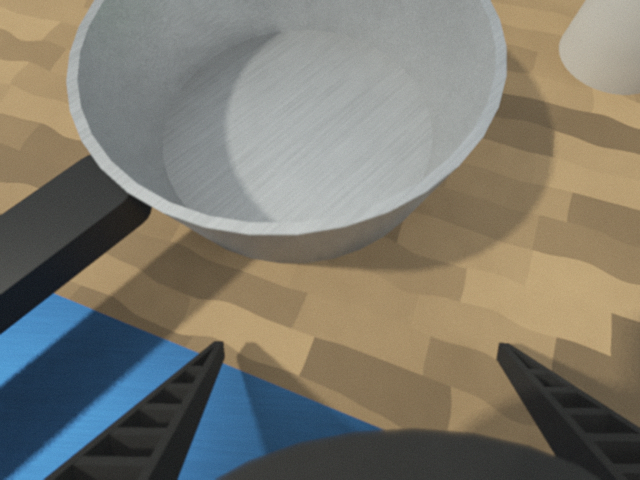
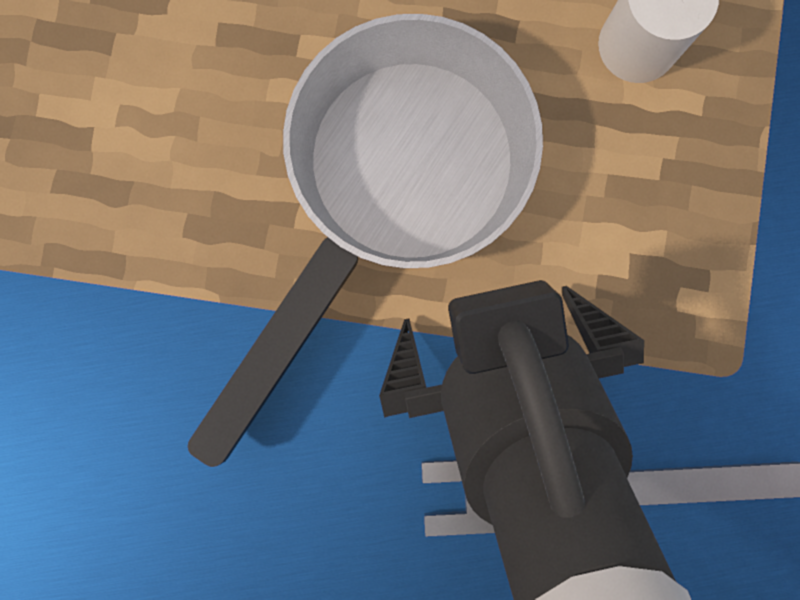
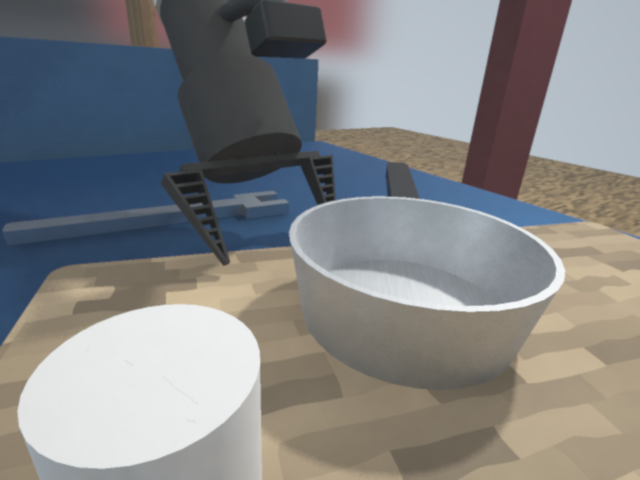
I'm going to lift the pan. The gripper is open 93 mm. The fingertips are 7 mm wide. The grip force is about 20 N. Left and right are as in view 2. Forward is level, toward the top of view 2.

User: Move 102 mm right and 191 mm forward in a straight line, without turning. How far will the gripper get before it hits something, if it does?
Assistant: About 40 mm
